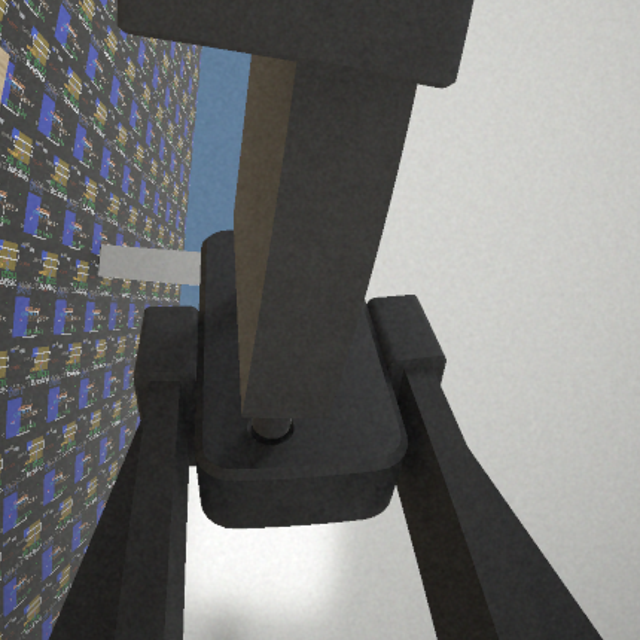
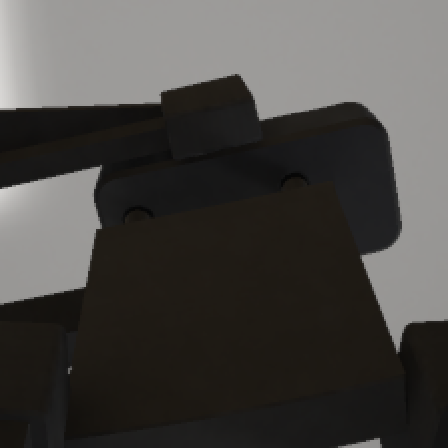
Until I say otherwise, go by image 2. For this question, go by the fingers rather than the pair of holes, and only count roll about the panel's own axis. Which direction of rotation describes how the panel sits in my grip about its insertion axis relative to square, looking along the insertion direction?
Counterclockwise
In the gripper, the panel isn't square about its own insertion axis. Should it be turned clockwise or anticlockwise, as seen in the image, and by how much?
clockwise, 14°
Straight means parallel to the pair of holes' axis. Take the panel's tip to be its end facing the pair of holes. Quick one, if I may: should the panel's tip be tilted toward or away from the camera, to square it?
Away
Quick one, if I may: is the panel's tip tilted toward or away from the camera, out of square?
Toward
